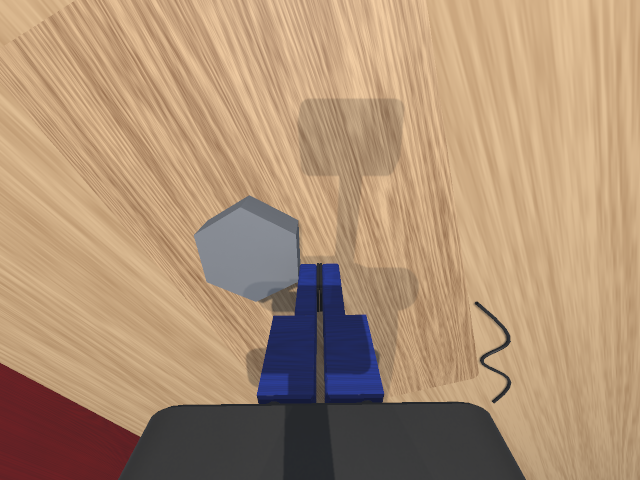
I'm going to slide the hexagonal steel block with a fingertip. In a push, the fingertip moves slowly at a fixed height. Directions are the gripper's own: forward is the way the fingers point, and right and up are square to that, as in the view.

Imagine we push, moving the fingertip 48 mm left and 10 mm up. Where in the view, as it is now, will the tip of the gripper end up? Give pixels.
[253, 263]

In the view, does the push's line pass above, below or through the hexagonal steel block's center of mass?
Below it

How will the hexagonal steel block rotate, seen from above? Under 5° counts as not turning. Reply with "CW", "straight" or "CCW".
CW
